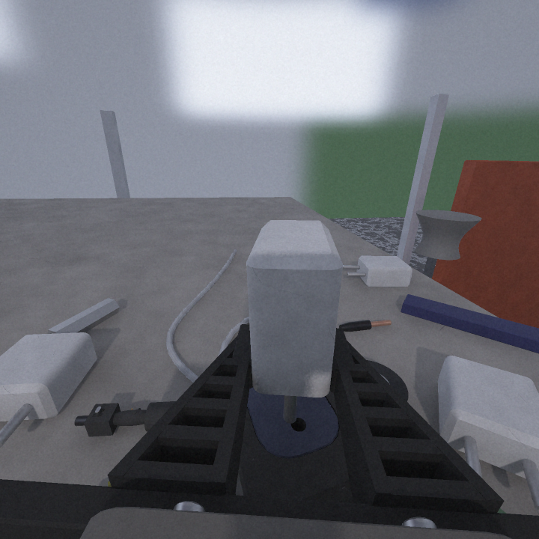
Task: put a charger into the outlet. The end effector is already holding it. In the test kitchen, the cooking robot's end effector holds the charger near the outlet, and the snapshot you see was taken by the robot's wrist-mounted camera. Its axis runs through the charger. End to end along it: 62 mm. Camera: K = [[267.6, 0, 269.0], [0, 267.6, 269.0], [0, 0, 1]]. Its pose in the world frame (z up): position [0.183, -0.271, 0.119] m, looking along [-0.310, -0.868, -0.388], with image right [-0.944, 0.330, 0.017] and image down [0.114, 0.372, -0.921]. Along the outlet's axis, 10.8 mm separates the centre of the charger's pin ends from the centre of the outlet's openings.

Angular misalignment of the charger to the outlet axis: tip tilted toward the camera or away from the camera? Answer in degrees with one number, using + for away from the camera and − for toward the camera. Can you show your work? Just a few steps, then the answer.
Tip at [290, 395]
50 mm back along its center line: [293, 272]
If it were straight, that would be at [298, 271]
The difference has a component of 1.3 px toward the camera
At about 1.32 px/mm, that's 1.3 / 1.32 = 1.0 mm
Its rear end leans asin(1.0 / 50) = 1° that way, so its tip points away from the camera
So: 1
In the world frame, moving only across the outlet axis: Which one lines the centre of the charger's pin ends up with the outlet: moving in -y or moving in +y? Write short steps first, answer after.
Move right ≈ -0.5 mm, along [-0.90, 0.44, 0.00]
Move away from the camera ≈ 5.4 mm, along [-0.44, -0.90, 0.00]
y: -0.5 × 0.44 + 5.4 × -0.9 = -5.1 mm
So: -y
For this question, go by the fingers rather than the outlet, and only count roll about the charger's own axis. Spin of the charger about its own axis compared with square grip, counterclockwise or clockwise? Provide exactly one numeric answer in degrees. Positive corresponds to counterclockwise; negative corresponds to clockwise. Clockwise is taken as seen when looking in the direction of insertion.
-2
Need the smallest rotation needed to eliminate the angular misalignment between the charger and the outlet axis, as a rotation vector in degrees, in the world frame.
[0, -2, 0]
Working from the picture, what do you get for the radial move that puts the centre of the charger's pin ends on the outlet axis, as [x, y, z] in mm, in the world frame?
[-1.9, -5.1, 0.0]
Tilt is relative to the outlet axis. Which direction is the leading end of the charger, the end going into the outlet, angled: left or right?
right
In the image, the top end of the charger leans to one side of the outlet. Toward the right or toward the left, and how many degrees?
Toward the left, 2°
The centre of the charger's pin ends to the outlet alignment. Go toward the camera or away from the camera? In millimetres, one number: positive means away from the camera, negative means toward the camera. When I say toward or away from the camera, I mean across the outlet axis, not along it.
5.4
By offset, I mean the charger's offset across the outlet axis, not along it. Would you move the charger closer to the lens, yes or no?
No
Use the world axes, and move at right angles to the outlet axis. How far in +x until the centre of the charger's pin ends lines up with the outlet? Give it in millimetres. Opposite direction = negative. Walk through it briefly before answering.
Move right ≈ -0.5 mm, along [-0.90, 0.44, 0.00]
Move away from the camera ≈ 5.4 mm, along [-0.44, -0.90, 0.00]
x: -0.5 × -0.9 + 5.4 × -0.44 = -1.9 mm
So: -1.9
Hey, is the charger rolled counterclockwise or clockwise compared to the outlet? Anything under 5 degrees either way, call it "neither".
clockwise
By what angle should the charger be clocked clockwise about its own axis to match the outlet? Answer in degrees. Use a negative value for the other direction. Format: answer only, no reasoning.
-25
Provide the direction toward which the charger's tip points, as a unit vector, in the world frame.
[-0.03, 0.00, -1.00]
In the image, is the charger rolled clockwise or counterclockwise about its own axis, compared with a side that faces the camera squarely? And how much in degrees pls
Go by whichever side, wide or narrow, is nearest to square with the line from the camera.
0 degrees
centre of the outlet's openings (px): [288, 403]
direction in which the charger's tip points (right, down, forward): [0.01, 0.92, 0.40]
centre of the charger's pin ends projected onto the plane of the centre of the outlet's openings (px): [289, 415]
